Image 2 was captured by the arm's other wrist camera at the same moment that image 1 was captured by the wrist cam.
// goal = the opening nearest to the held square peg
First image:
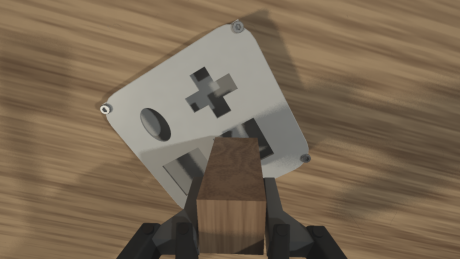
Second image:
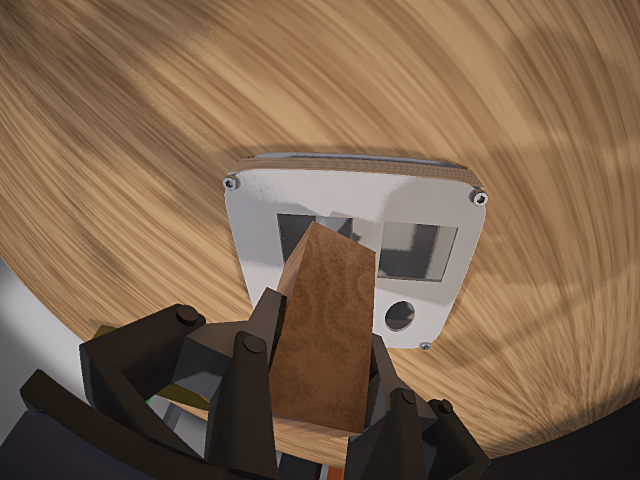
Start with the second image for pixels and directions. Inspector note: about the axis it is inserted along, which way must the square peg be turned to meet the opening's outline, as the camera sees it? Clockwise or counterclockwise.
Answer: counterclockwise
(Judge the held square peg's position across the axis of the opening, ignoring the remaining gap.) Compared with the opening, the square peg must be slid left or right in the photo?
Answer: Left
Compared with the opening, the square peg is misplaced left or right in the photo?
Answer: Right
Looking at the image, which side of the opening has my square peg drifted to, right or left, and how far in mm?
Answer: Right, 6.4 mm
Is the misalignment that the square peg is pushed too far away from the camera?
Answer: No
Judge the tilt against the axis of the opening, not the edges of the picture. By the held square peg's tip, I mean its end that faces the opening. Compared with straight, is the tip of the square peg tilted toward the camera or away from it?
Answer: The tip is tilted 5° toward the camera.
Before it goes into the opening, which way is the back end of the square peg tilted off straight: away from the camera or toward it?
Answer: The back end is tilted 5° away from the camera.
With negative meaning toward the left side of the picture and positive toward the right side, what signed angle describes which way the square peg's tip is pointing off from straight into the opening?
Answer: -2°
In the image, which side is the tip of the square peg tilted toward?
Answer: Left
